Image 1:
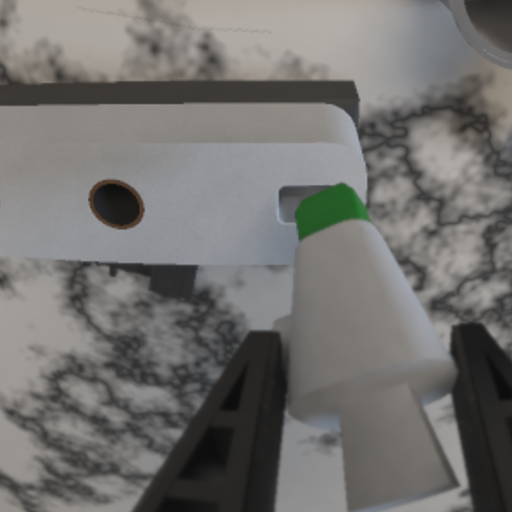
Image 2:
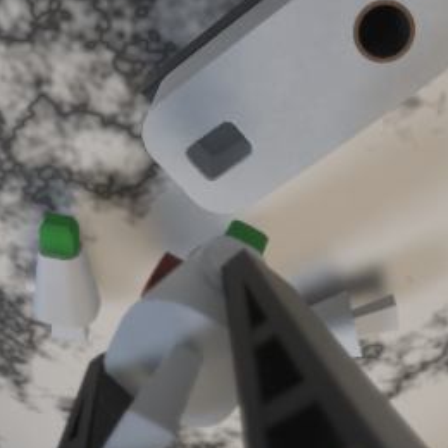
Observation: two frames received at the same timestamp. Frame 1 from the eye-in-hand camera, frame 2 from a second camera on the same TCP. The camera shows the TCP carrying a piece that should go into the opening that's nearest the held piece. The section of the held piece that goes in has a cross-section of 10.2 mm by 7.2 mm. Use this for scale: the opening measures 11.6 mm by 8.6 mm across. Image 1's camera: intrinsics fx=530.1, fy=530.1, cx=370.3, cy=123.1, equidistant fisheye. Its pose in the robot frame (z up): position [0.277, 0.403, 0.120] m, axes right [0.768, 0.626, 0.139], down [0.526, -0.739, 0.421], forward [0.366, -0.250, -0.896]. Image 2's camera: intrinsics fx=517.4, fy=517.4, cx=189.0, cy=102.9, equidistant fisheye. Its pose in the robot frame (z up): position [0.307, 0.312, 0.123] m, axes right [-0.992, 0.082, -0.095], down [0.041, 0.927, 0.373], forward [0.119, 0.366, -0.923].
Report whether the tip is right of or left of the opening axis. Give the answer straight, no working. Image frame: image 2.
right
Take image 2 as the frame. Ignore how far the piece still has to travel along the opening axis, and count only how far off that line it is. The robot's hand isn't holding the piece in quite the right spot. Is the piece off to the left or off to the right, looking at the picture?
It's off to the right.
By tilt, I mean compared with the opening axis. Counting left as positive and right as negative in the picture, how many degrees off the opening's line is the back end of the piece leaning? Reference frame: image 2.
14°
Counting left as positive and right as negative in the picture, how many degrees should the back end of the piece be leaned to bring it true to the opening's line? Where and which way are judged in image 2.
-14°
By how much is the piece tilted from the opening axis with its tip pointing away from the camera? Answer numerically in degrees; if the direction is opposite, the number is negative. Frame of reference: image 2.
+7
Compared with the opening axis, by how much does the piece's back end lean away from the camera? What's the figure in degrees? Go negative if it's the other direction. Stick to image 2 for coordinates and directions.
-7
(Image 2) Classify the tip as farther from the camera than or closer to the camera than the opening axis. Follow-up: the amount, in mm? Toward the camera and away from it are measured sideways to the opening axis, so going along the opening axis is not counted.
farther, 10.3 mm
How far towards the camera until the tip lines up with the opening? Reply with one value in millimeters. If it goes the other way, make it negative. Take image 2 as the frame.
+10.3
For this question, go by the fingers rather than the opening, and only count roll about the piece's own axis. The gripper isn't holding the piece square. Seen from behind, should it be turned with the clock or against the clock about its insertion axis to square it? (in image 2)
It should be turned with the clock.
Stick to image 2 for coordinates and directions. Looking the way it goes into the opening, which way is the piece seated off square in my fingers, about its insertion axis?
Counterclockwise
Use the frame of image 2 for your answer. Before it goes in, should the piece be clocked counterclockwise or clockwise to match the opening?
clockwise
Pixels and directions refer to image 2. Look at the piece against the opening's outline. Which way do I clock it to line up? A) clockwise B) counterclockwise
A
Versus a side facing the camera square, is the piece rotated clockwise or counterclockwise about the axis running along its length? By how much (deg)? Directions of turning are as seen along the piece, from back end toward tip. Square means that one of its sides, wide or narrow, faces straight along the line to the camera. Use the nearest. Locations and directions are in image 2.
clockwise, 3 degrees
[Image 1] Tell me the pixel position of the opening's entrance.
[307, 205]
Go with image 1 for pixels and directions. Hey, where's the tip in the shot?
[328, 200]
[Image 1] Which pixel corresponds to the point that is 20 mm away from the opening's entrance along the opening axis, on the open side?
[312, 272]
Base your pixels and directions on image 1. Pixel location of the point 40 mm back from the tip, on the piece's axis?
[388, 442]
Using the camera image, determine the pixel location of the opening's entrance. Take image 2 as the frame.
[219, 151]
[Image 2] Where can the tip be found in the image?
[242, 242]
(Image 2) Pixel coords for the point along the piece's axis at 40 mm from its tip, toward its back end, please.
[159, 401]
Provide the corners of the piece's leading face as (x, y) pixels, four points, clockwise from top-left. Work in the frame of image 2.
[238, 219], [265, 233], [247, 265], [220, 251]
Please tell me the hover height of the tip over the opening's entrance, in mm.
15.4 mm
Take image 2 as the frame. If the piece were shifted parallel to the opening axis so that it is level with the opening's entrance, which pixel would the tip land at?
[243, 197]
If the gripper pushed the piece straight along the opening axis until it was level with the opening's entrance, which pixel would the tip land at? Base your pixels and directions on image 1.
[322, 155]
